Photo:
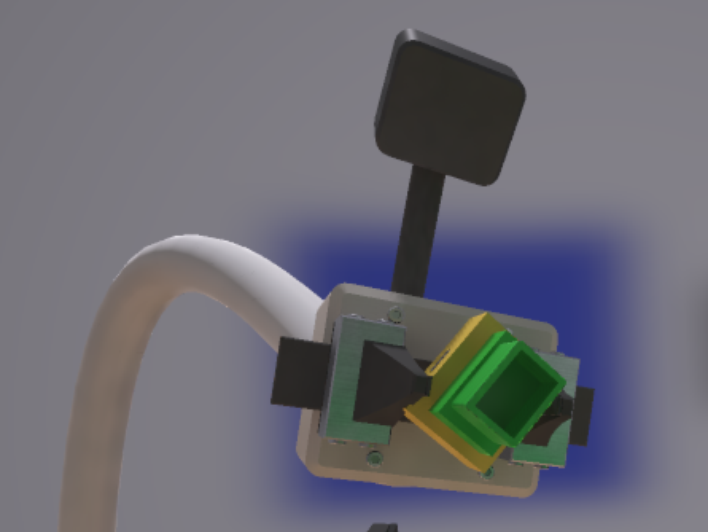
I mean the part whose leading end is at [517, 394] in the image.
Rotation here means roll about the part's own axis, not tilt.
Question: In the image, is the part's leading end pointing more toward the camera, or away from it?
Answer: Toward

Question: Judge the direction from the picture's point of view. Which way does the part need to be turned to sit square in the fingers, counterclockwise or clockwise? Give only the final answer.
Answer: Counterclockwise

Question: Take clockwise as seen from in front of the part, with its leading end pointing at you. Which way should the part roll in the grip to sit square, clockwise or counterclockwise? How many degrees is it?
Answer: 32° counterclockwise
